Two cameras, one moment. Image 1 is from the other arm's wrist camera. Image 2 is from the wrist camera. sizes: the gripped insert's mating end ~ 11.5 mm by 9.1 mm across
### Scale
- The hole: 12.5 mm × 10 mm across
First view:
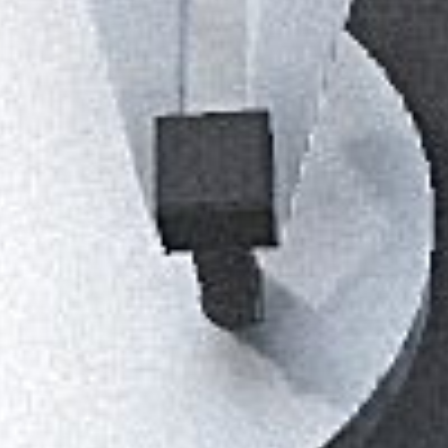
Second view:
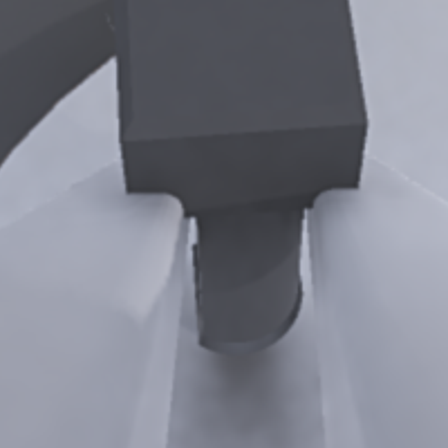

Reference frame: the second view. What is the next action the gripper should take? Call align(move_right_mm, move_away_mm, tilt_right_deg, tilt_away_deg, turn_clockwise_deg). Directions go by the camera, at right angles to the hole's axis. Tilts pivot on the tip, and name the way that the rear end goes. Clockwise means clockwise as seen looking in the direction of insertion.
align(0.0, -0.2, 0, 0, 0)
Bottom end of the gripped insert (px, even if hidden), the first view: (238, 295)
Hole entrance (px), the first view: (238, 296)
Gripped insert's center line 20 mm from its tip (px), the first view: (226, 235)
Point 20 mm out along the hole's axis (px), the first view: (227, 237)
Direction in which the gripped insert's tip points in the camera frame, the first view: [0.08, 0.53, 0.84]
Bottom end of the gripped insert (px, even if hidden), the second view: (235, 285)
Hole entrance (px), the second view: (235, 290)
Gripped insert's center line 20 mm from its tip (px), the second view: (235, 181)
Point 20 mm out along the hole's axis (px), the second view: (235, 186)
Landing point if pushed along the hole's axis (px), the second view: (235, 288)
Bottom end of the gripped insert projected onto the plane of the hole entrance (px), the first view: (238, 297)

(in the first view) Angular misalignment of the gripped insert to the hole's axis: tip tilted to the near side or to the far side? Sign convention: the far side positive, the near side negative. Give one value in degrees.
-0.3

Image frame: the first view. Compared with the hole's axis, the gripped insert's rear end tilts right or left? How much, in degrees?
0.0 degrees
